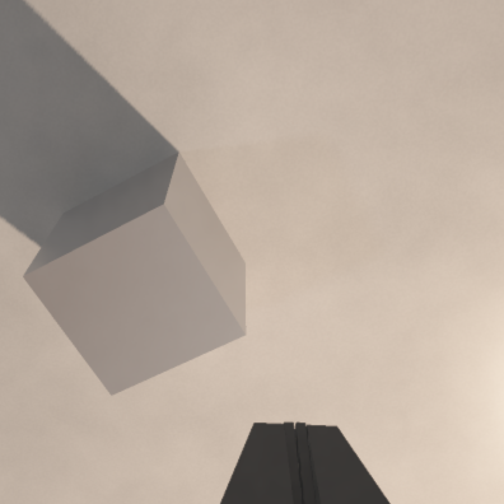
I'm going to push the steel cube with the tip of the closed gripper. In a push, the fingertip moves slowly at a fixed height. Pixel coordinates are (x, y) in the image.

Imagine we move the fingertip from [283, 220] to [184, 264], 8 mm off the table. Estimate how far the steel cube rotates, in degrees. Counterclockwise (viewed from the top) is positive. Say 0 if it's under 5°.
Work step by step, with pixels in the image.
In the image, it goes mostly left.
The center of mass is at [146, 268]. Projected to the push's height, it's at [152, 249].
The push's line passes below the center of mass.
Pushing left, below the center of mass, turns it clockwise.
Answer: -31
